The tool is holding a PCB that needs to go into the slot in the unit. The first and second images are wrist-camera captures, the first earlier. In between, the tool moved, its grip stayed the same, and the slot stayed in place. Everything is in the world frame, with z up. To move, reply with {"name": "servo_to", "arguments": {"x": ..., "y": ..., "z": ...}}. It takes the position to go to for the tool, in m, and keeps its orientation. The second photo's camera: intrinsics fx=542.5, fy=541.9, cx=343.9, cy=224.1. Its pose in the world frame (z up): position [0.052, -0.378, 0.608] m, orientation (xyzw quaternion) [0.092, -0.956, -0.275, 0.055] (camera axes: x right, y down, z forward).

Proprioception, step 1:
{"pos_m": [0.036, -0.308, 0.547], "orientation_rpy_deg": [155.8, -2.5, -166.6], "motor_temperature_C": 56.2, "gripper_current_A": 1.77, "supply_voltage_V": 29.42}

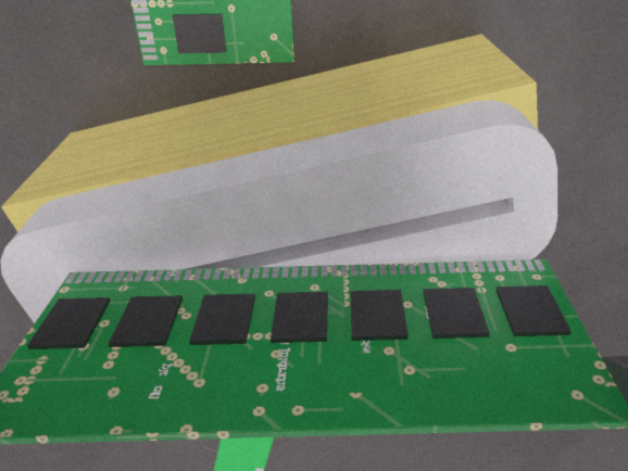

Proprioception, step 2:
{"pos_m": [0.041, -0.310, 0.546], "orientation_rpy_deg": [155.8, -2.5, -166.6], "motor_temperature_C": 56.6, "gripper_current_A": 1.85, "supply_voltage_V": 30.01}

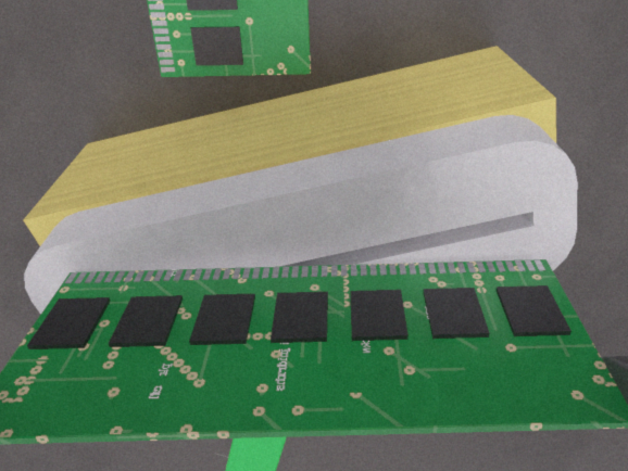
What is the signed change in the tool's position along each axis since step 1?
[0.005, -0.002, -0.001]
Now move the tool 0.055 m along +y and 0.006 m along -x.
{"name": "servo_to", "arguments": {"x": 0.035, "y": -0.255, "z": 0.546}}
